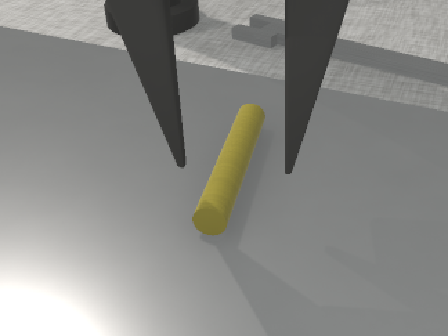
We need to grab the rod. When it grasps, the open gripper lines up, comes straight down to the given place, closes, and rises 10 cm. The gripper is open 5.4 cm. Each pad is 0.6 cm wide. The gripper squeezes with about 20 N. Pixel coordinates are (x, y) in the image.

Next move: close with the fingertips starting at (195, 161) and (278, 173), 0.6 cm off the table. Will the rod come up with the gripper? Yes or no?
Yes
